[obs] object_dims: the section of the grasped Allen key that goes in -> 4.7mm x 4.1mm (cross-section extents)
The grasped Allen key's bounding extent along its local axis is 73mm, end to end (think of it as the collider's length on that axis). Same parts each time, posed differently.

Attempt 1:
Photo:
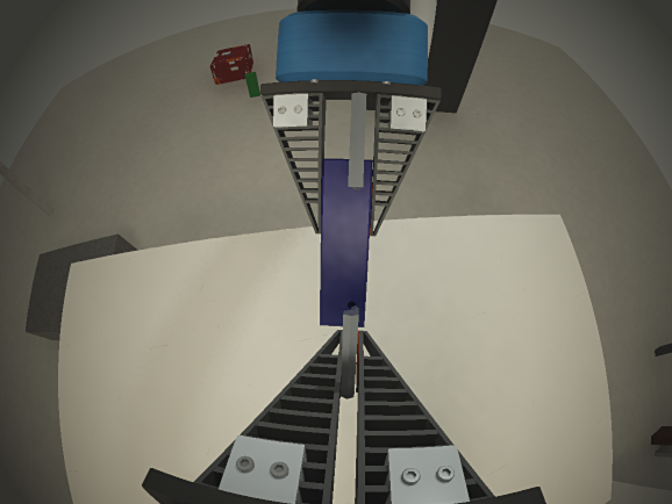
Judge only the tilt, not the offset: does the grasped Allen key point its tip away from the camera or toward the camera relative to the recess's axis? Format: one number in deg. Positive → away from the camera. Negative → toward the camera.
+2
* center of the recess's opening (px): [351, 305]
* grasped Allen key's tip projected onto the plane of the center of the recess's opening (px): [355, 305]
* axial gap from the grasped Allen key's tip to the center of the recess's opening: 5.5 mm

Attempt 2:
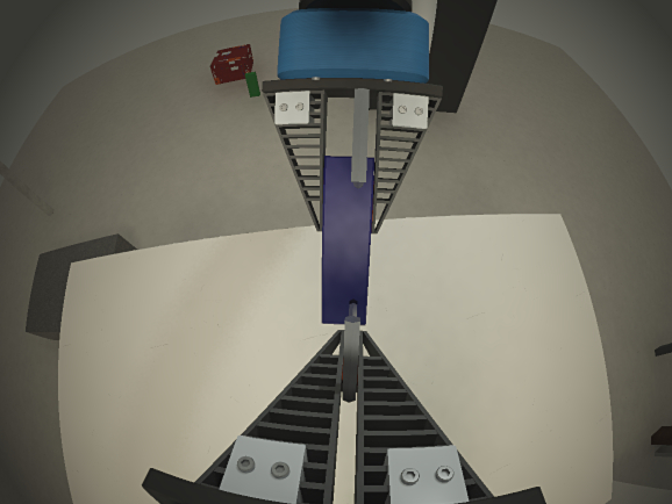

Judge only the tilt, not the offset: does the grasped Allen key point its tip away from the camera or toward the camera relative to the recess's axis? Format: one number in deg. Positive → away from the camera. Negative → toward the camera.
0
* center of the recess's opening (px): [353, 303]
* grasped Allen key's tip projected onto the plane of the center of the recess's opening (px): [353, 303]
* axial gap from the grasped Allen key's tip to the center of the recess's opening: 5.2 mm

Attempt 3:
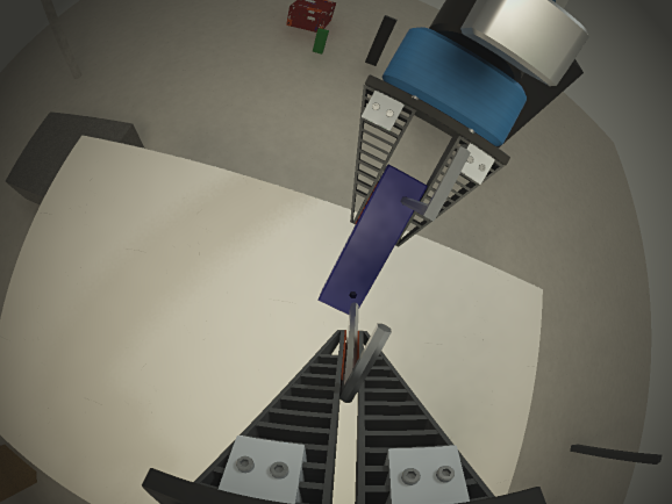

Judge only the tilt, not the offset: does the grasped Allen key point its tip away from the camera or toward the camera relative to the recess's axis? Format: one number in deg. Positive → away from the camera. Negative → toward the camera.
+2
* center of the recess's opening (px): [353, 295]
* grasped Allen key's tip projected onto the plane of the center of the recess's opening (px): [355, 290]
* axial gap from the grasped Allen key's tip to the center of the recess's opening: 22.4 mm
